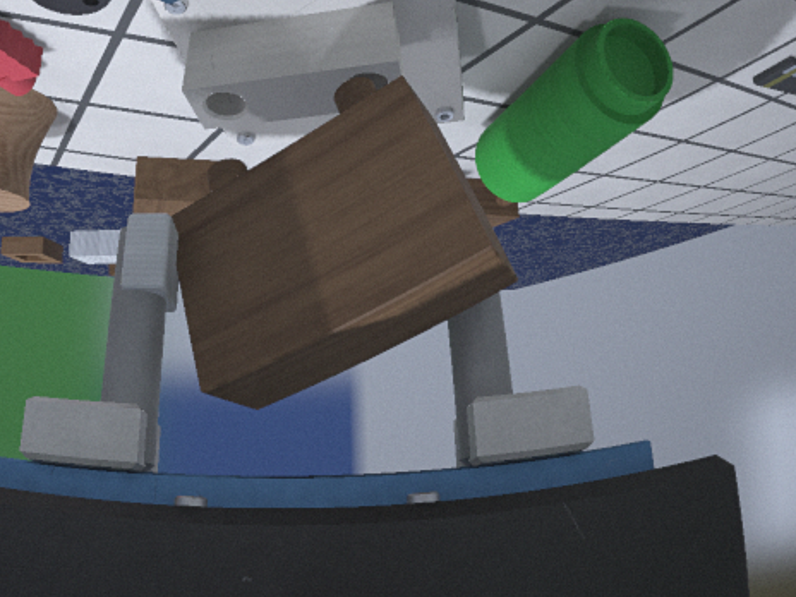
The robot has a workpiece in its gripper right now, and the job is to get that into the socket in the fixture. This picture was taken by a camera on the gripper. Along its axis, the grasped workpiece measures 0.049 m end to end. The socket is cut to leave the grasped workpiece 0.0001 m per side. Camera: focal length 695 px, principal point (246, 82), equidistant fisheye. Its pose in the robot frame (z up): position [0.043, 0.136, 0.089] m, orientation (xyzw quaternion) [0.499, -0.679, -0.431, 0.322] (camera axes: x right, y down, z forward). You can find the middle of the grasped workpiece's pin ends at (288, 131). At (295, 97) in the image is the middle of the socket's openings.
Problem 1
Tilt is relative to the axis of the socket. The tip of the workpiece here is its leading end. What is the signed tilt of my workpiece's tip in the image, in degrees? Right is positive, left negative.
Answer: -16°

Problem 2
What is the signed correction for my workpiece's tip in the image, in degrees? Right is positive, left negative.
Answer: 16°

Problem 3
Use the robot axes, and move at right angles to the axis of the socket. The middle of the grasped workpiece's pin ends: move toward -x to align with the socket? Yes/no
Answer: Yes

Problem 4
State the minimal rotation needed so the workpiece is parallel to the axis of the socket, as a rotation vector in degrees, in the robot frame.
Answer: [-17, -3, 4]

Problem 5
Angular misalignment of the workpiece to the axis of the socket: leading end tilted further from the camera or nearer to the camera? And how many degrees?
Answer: Further, 8°

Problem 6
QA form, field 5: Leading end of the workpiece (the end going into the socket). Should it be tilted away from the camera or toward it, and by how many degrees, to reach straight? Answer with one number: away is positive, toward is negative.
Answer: -8°

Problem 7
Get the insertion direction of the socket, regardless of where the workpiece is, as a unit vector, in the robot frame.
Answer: [-0.24, 0.00, -0.97]

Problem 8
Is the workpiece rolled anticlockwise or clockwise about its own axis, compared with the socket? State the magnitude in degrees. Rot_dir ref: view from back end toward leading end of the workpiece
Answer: Anticlockwise, 17°

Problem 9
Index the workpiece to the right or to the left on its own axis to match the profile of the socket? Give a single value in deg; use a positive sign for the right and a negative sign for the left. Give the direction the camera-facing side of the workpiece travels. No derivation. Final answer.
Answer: 17

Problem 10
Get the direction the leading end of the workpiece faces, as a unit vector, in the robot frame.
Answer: [-0.29, 0.30, -0.91]

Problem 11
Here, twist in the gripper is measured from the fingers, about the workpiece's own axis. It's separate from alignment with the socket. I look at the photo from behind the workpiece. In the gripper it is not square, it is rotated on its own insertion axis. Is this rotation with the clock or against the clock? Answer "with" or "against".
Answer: against

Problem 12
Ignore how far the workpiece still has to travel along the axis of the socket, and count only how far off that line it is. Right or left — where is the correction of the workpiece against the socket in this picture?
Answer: Right

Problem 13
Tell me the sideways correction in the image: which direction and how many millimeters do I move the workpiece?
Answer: Right, 1 mm

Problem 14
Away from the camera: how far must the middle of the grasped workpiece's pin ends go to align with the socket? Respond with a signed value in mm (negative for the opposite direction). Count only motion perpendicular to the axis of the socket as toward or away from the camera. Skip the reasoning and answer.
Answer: 2

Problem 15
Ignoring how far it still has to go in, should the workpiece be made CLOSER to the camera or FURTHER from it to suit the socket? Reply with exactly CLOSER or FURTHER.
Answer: FURTHER

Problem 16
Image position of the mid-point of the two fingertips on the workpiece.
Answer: (304, 227)

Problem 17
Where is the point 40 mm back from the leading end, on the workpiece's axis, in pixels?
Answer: (345, 296)

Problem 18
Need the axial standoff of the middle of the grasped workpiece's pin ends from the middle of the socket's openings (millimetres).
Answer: 10 mm

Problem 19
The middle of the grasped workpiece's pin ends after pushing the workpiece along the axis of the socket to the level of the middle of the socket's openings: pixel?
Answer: (289, 92)

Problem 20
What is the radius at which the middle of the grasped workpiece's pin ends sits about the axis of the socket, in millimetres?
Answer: 2 mm
